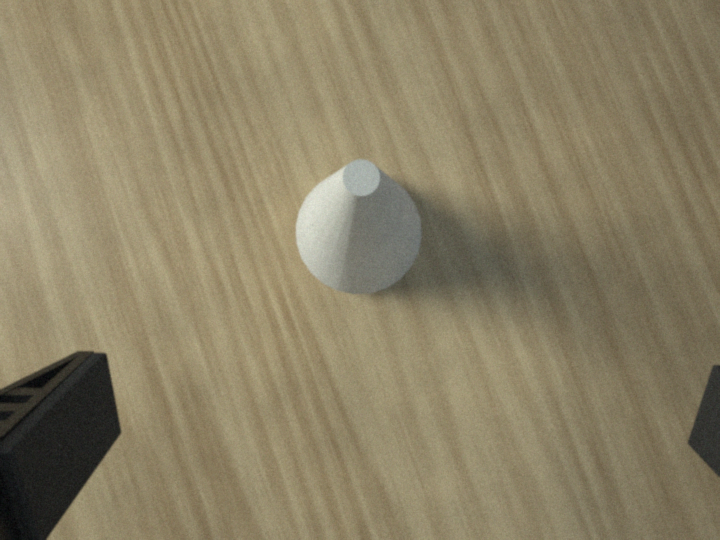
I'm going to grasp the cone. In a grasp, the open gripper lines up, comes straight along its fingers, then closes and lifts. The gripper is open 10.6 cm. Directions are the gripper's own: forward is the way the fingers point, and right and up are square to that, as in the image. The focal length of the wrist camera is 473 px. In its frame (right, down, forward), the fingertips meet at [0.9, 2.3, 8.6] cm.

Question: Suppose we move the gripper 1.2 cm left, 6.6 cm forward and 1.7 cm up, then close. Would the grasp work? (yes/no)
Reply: yes

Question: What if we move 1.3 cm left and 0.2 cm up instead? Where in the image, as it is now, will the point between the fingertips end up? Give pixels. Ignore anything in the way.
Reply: [338, 389]
